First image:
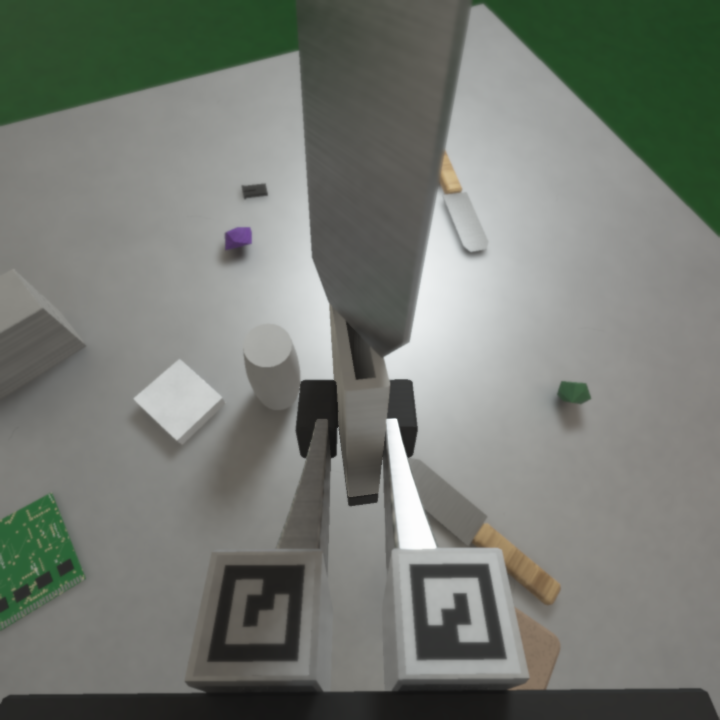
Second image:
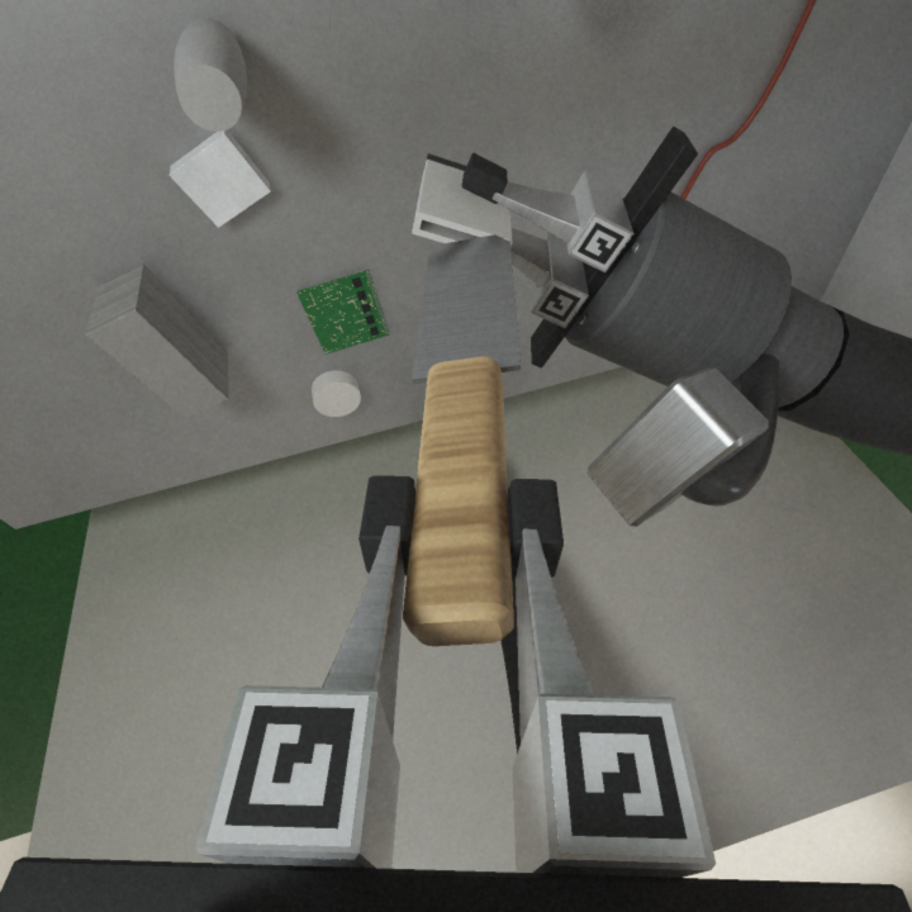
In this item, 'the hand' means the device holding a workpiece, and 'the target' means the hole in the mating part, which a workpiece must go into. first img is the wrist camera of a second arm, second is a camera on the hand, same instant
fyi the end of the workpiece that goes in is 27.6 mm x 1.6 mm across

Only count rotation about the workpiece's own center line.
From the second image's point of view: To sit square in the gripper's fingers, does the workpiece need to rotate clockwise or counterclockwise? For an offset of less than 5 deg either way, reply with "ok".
clockwise

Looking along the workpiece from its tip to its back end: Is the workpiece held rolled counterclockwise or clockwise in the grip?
clockwise

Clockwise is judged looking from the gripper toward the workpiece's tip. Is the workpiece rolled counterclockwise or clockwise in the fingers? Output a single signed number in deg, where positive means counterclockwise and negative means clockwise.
11.3
